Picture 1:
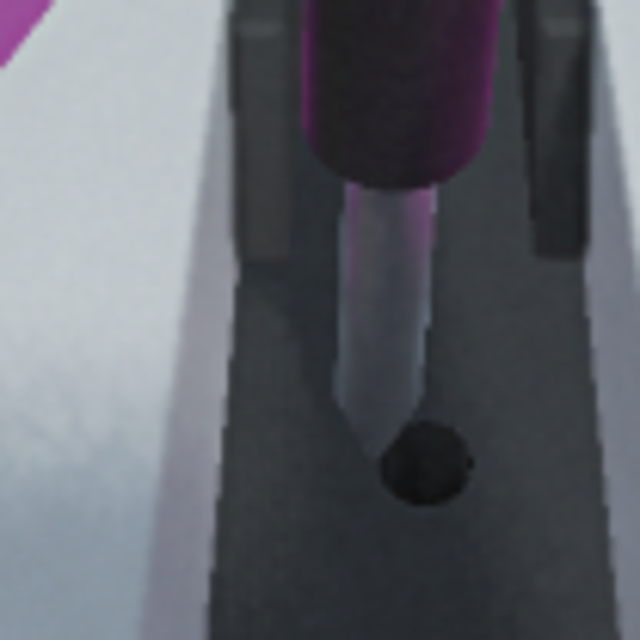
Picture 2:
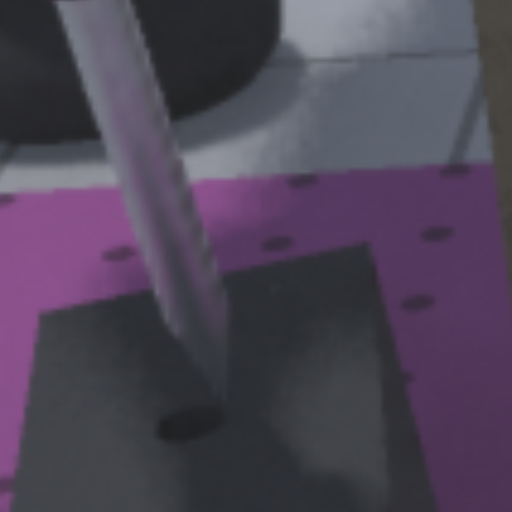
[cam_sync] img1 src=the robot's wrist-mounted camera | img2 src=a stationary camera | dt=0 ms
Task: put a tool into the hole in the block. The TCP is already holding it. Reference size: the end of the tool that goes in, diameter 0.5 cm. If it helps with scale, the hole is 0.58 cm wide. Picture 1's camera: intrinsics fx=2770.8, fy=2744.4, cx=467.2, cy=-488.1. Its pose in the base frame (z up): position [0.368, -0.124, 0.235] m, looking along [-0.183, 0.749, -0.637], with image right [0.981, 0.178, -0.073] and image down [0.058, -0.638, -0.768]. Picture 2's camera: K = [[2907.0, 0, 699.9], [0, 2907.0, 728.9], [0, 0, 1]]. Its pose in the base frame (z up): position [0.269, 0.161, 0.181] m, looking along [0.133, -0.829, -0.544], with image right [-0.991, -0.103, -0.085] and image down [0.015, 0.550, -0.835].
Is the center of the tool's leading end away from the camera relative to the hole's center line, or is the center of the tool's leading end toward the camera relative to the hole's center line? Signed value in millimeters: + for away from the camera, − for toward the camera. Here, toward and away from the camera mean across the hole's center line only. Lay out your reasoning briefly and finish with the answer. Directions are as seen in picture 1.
Picture 1: leading end at (374, 455), hole at (425, 463)
Picture 2: leading end at (225, 399), hole at (191, 423)
Let g be the gap along the axis, d the offset away from picture 1's camera, and s the offset to the right in picture 1
s ≈ -3.1 mm
In picture 1 it looks 0.4 mm out along the axis: 0.52 g + 0.85 d + 0.01 s = 0.4
In picture 2 it looks 1.0 mm out along the axis: 0.91 g - 0.42 d + 0.08 s = 1.0
Solving: g = 1.3 mm, d = -0.3 mm
So: -0.3

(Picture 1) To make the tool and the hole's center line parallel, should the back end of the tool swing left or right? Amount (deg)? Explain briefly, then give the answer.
Leading end at (374, 455)
30 mm back along its center line: (391, 170)
If it were straight, that would be at (370, 150)
The difference has a component of 21.1 px right
At about 18.59 px/mm, that's 21.1 / 18.59 = 1.1 mm
Its back end leans asin(1.1 / 30) = 2° that way, so its leading end points left
So: left, 2 deg

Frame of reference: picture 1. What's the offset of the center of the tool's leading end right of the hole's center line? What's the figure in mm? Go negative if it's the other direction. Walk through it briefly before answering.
Leading end at (374, 455), hole at (425, 463)
Gap along the axis ≈ 1.3 mm
Pushed straight in, it lands at (374, 467)
Its miss has a component of 50.7 px left
Scale that way ≈ 16.34 px/mm
Offset = 50.7 / 16.34 = 3.1 mm
So: -3.1

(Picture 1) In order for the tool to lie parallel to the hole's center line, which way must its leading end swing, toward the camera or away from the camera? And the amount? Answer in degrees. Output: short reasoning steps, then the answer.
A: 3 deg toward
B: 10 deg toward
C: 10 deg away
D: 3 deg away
If it were straight, the tool would be seen about 32° from end-on
It's seen about 29° from end-on
Its back end leans 32 - 29 = 3° toward the camera, so its leading end points away from the camera
So: A
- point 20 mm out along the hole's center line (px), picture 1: (427, 270)
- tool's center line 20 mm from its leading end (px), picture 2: (145, 158)
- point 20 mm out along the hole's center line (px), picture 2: (118, 185)
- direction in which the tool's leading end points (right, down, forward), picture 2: [0.21, 0.83, 0.51]
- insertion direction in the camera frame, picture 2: [0.17, 0.82, 0.55]
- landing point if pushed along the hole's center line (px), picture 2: (230, 414)
